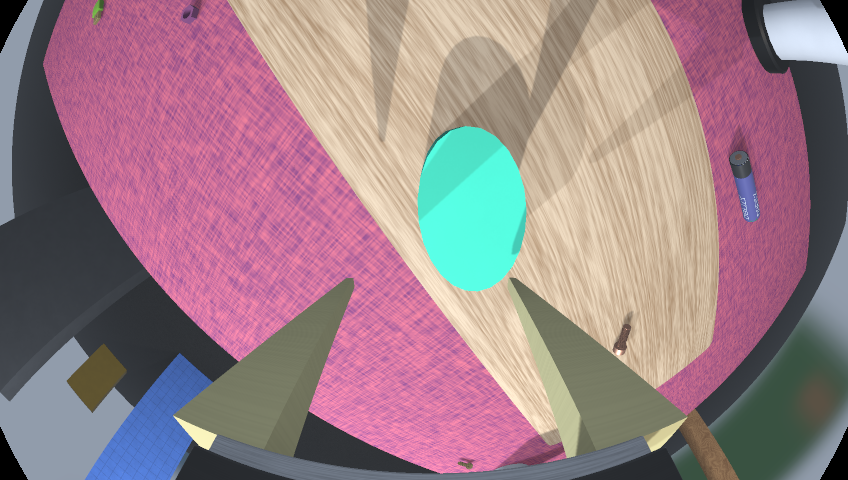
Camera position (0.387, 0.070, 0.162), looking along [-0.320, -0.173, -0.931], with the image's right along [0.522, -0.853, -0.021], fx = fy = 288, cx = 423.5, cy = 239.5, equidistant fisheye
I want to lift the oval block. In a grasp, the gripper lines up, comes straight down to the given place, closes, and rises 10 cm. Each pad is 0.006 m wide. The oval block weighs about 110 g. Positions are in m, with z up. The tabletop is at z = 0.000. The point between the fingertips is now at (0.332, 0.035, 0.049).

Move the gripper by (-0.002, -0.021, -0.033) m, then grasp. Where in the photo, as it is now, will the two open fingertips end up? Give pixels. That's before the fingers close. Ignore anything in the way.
(398, 273) and (519, 272)

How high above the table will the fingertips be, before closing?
0.015 m

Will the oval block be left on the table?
Yes.
